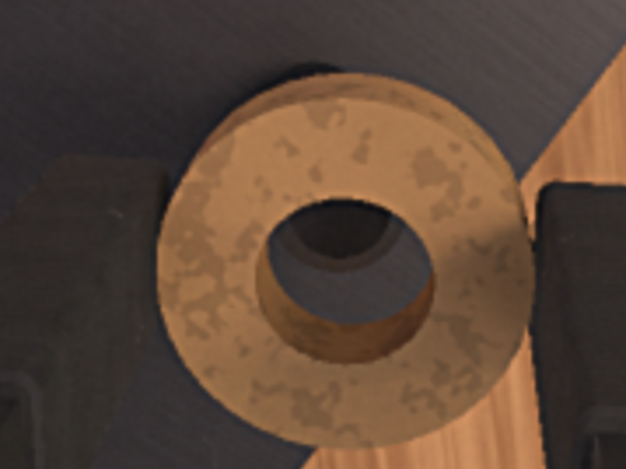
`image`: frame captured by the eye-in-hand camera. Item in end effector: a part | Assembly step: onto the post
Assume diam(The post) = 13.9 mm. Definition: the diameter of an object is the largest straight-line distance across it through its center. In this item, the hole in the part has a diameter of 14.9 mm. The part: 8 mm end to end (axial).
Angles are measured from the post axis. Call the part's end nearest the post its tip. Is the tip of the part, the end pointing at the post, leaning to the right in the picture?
Yes
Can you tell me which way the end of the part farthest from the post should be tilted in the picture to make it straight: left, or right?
Right
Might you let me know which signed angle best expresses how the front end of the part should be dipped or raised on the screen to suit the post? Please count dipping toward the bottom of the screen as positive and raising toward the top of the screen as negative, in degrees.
+6°
